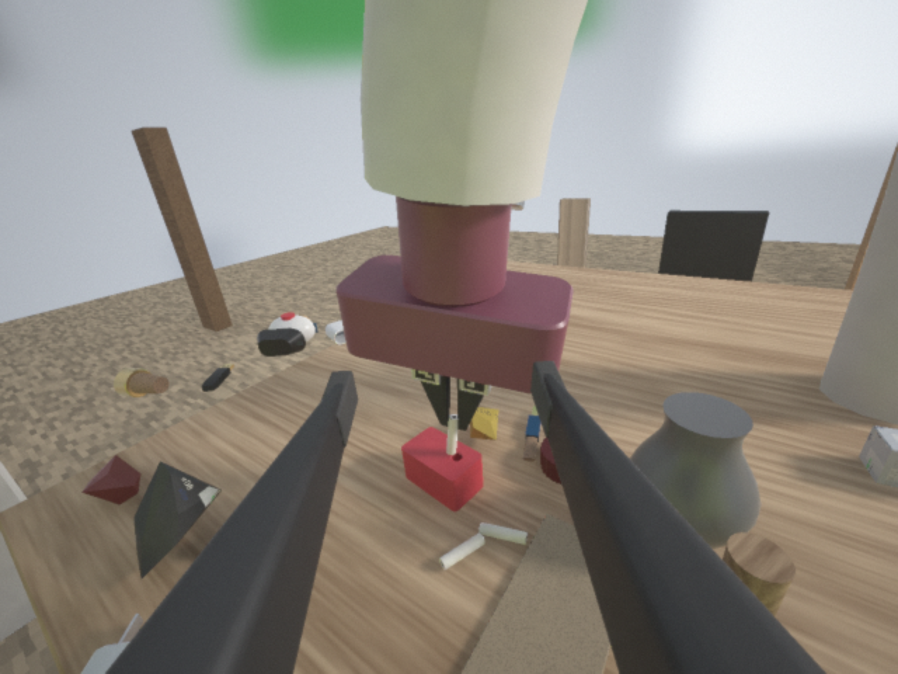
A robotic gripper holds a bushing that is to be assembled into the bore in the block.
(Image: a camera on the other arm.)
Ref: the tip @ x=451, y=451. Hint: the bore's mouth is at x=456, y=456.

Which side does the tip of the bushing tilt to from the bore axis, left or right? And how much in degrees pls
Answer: left, 9°

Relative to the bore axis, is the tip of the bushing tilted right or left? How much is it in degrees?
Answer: left, 9°

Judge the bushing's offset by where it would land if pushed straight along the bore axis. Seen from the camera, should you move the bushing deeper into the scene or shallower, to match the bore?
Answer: Shallower

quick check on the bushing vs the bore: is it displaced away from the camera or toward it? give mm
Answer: away from the camera, 3.5 mm

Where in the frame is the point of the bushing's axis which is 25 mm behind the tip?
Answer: x=453, y=420

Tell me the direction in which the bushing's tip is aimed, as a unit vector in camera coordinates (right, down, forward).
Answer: [-0.07, 0.93, 0.36]

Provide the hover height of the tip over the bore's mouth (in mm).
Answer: 1.6 mm

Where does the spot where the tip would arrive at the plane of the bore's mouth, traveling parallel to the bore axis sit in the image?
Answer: x=451, y=453

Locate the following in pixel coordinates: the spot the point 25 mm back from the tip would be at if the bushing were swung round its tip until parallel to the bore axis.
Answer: x=448, y=421
